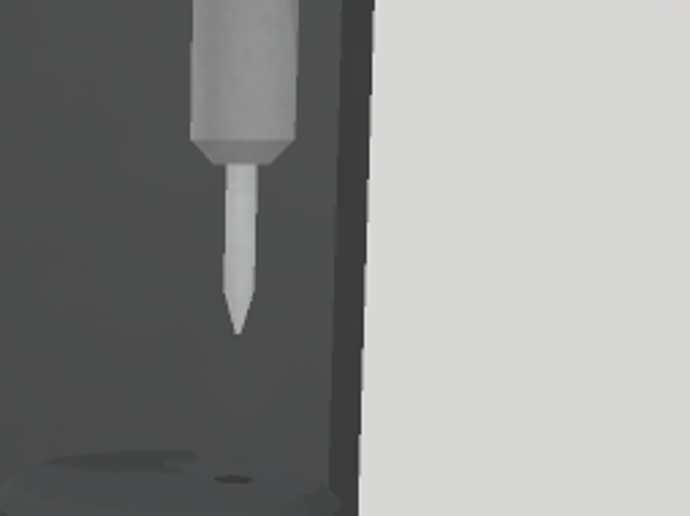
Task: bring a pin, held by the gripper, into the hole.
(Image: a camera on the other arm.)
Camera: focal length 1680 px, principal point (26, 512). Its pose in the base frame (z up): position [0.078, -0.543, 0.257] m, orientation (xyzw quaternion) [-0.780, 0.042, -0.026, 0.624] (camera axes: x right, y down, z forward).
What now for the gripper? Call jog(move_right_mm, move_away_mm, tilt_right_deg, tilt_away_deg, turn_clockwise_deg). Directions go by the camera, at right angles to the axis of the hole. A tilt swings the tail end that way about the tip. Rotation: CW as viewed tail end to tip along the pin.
jog(0.0, 0.0, 0, 0, 0)

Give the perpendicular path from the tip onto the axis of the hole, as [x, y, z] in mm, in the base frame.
[0.0, 0.0, 0.0]

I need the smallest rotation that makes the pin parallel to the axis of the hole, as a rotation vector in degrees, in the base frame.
[0, 0, 0]

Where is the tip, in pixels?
(237, 334)

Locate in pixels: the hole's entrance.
(234, 479)

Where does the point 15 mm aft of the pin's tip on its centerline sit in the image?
(242, 154)

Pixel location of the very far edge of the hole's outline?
(234, 475)

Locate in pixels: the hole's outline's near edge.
(234, 483)

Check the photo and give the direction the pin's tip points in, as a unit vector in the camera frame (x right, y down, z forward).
[0.00, 0.98, 0.22]

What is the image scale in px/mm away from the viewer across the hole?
2.3

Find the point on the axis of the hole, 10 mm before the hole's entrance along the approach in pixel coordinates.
(237, 364)

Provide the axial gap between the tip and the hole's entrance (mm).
12.6 mm

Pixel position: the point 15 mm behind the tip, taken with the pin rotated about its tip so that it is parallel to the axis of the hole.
(242, 154)

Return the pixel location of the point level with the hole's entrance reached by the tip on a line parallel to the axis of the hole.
(234, 479)

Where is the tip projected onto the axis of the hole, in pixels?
(237, 334)
